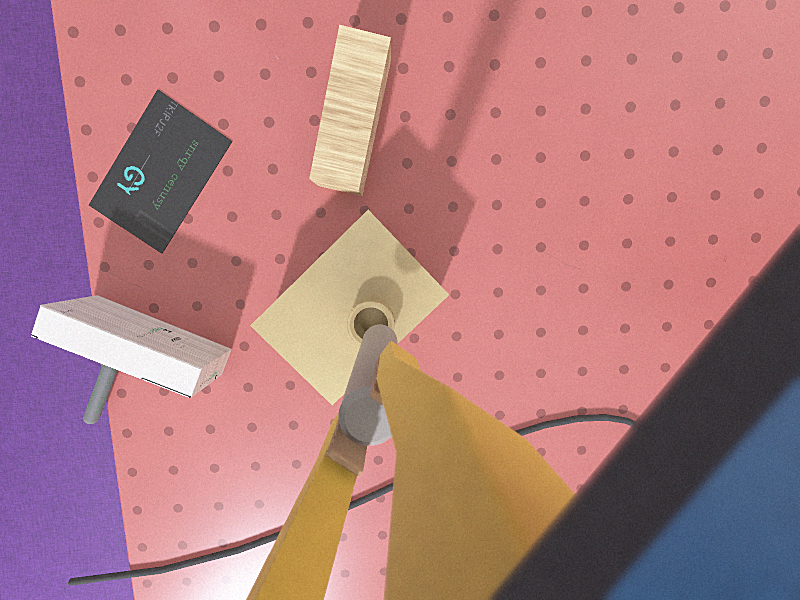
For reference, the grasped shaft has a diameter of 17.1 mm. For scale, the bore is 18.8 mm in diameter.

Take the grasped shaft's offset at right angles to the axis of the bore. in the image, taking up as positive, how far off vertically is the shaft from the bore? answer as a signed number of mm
-4 mm

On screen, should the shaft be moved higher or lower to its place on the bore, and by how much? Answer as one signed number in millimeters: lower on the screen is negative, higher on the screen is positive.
+4 mm

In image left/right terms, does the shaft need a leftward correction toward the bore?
Yes

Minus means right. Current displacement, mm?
-6 mm

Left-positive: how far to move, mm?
6 mm
